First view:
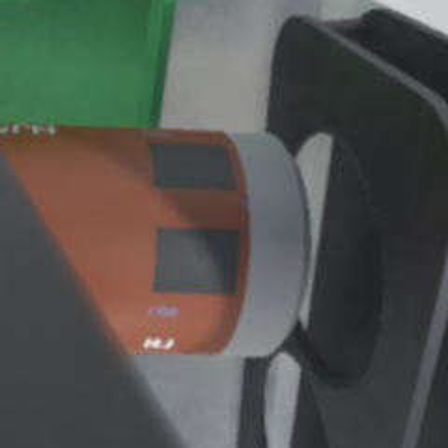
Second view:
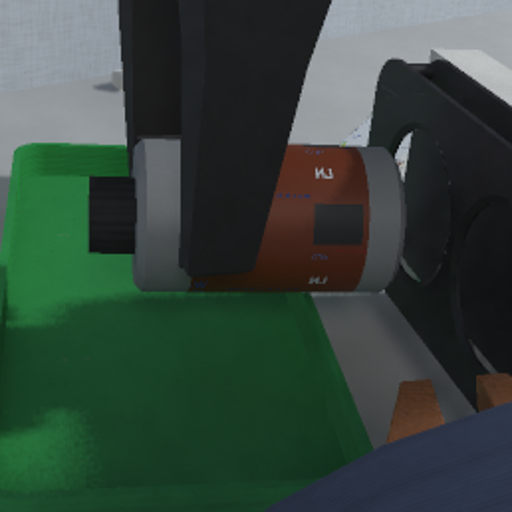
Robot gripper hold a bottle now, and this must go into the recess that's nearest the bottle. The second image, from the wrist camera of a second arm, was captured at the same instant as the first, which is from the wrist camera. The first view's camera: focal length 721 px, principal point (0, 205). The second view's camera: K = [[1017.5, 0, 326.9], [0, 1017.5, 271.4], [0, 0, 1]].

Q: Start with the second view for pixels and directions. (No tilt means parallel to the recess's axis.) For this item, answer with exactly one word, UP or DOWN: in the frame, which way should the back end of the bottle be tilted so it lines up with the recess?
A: DOWN
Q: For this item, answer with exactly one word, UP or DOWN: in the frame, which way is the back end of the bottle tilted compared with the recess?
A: UP
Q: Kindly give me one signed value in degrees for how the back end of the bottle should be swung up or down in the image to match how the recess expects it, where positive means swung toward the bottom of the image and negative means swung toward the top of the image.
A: +2.7°
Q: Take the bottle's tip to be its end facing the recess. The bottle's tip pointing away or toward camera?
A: toward
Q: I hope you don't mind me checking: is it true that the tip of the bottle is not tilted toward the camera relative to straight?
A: No
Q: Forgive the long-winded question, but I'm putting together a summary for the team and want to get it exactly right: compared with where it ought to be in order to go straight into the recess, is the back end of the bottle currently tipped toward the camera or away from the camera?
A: Away
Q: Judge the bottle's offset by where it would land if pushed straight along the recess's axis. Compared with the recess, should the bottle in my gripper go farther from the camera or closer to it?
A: It should go closer to the camera.
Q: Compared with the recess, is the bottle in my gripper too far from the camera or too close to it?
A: It's too far from the camera.
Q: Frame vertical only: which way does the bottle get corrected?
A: Toward the top
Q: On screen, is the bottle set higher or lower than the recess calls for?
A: lower
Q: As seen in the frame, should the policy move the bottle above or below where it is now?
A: Above
